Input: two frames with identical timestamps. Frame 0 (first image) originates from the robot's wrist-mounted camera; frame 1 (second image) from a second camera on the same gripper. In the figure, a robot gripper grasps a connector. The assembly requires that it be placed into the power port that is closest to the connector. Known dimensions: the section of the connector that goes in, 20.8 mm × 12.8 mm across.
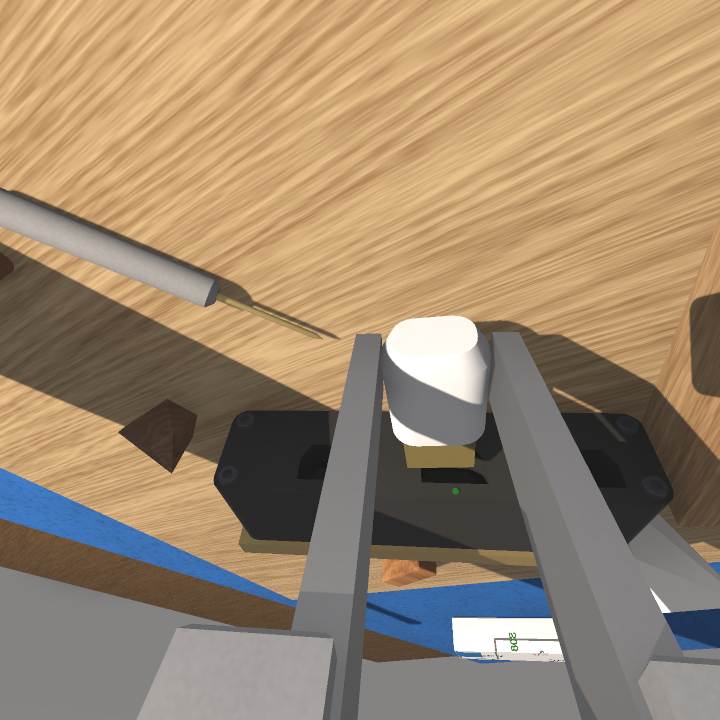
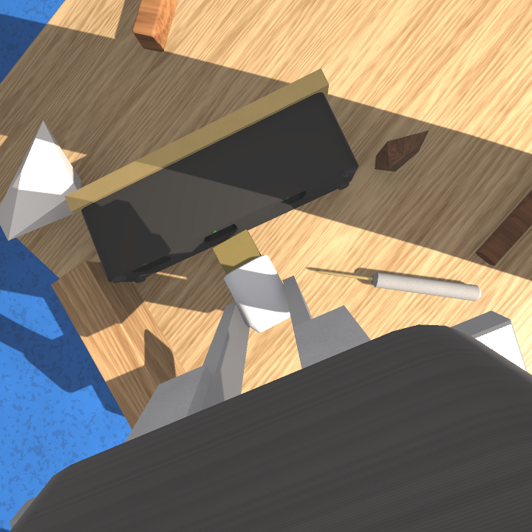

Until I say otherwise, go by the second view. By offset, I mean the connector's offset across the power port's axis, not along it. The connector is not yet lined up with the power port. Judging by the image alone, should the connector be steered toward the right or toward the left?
Toward the left
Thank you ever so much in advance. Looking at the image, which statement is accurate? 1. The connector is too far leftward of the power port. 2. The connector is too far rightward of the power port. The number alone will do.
2
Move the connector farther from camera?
No
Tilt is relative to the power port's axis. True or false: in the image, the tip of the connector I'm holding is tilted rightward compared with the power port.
False
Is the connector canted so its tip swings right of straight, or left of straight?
Left
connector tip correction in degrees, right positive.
4
